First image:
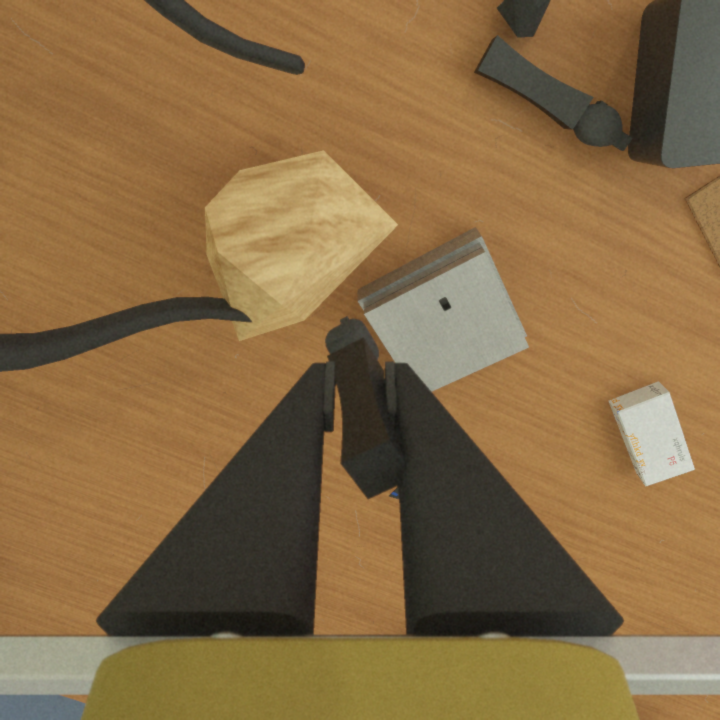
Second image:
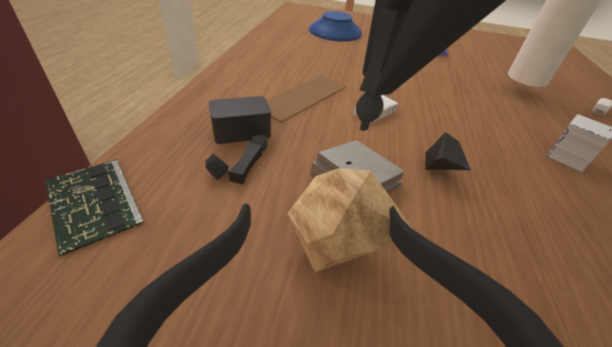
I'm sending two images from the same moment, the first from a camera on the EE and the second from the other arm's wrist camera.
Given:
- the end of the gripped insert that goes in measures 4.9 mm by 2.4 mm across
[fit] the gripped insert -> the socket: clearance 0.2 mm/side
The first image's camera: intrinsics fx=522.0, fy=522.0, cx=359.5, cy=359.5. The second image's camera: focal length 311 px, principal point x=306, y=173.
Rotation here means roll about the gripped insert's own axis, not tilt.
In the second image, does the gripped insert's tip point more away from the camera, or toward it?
away

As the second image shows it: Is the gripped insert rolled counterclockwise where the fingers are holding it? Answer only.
yes

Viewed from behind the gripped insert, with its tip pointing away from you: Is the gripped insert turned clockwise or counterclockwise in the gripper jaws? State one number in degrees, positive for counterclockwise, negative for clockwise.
+27
